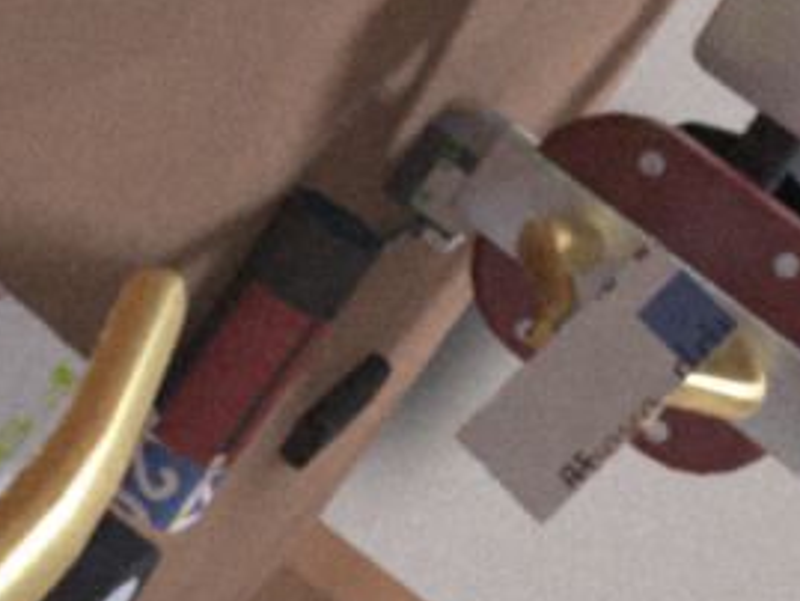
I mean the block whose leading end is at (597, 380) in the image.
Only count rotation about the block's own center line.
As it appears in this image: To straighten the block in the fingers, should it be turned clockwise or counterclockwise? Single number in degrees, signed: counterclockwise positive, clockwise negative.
7.3
